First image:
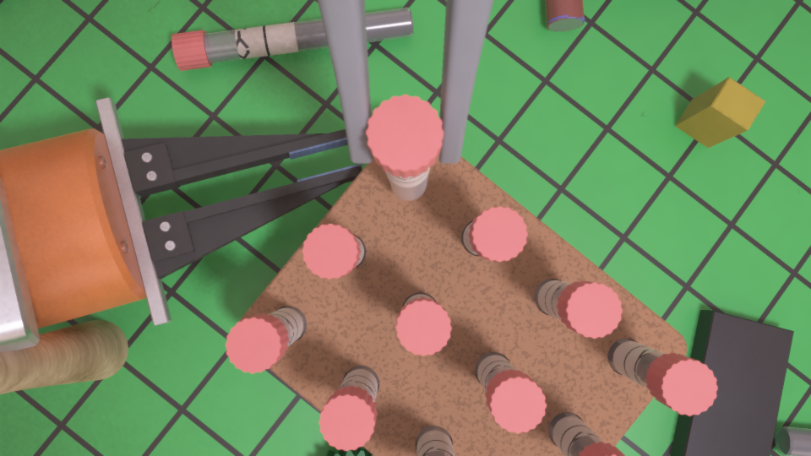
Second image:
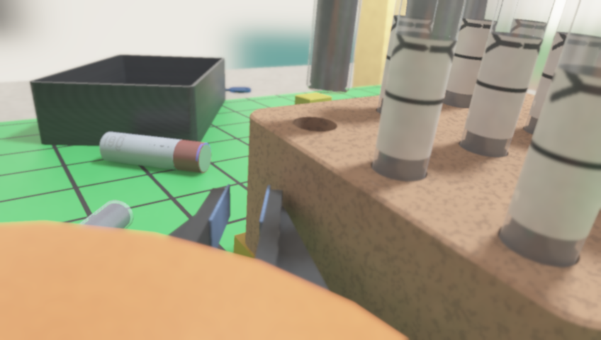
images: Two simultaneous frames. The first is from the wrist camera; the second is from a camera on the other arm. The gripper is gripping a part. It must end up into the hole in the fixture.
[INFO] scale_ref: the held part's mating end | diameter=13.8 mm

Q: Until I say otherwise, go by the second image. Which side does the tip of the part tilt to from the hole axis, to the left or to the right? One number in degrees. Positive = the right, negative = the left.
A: 0
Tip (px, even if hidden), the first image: (408, 182)
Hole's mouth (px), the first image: (406, 179)
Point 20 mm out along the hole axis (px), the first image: (406, 173)
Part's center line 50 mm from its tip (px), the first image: (407, 167)
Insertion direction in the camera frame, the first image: [0.00, 0.03, 1.00]
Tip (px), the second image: (327, 89)
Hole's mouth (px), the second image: (315, 123)
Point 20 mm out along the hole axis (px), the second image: (321, 62)
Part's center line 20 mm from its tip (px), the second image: (335, 22)
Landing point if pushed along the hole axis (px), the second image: (323, 124)
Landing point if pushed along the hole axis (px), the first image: (408, 185)
